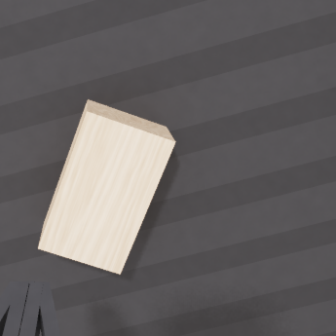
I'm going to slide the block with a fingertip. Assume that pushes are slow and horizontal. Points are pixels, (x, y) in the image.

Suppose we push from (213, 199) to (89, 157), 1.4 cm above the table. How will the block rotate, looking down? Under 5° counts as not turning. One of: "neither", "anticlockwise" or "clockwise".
anticlockwise
